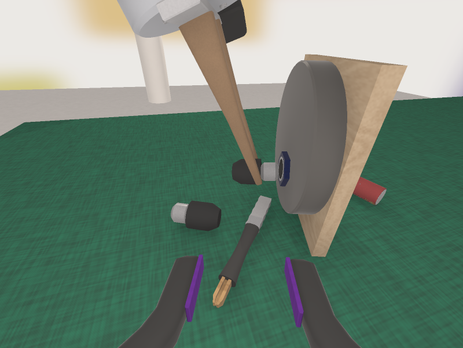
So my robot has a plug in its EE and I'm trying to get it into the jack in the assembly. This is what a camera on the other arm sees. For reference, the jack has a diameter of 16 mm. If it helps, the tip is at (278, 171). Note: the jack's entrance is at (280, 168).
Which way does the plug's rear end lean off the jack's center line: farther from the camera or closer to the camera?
Farther
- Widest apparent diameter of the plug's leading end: 13 px
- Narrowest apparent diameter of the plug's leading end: 1 px
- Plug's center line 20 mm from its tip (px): (253, 171)
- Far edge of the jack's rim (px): (278, 168)
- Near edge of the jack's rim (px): (283, 168)
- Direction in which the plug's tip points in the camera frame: [0.98, 0.01, -0.18]

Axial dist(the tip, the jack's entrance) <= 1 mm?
Yes
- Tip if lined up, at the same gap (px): (279, 168)
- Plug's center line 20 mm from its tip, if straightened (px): (253, 170)
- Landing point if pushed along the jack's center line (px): (279, 171)
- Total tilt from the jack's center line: 9°
